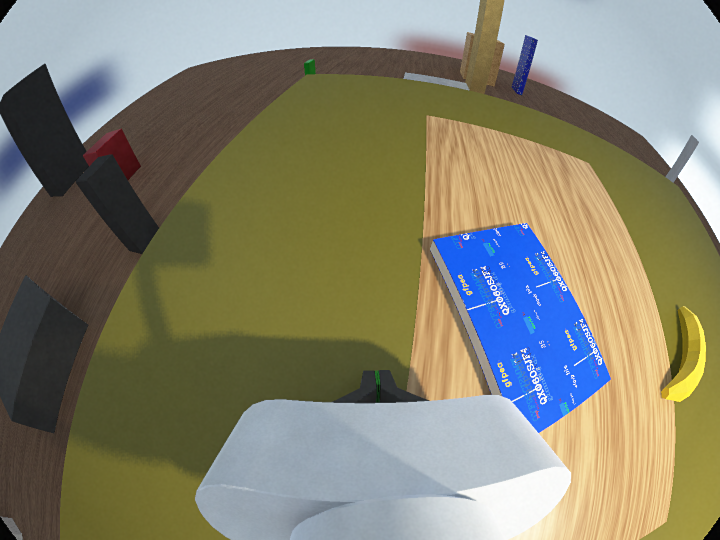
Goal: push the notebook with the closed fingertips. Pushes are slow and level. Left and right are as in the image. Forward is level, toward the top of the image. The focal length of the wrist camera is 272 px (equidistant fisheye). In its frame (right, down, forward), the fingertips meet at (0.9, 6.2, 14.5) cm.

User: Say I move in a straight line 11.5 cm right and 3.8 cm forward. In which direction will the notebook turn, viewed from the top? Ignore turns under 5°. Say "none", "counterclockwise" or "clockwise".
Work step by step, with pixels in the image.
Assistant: The push goes from (376, 379) to (533, 312).
In the image, it goes mostly right.
The center of mass is at (527, 315).
The push's line passes through the center of mass.
Pushing right, through the center of mass, slides it with almost no turn.
Answer: none

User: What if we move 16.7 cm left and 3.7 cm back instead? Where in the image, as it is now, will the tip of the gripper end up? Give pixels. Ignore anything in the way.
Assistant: (131, 403)

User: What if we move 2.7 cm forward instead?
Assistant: (375, 335)

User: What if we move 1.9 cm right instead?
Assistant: (408, 378)

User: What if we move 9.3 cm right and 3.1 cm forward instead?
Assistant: (511, 323)
